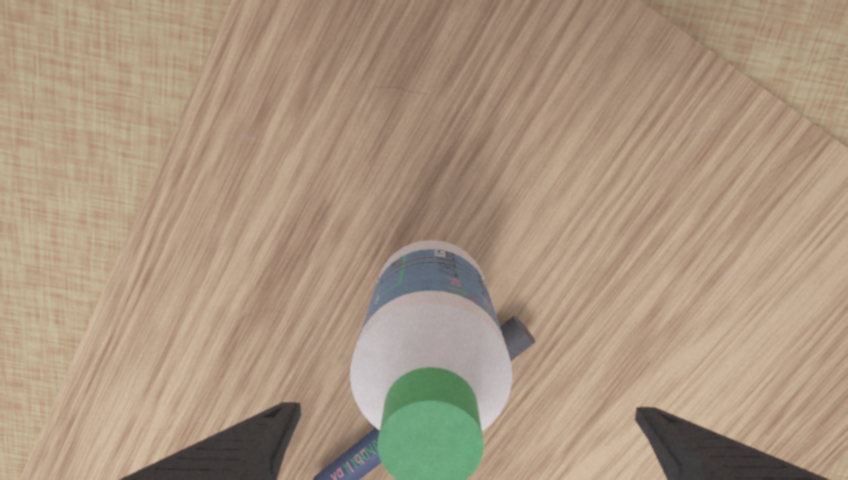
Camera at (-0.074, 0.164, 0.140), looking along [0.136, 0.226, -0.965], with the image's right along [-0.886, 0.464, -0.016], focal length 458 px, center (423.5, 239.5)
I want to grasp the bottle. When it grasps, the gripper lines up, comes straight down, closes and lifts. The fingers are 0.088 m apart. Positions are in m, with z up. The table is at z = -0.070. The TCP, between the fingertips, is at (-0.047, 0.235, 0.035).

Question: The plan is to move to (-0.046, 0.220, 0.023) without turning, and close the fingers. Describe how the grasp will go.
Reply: The fingers miss it, and close on air.

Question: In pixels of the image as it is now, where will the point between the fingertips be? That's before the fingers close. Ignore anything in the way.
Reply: (436, 342)
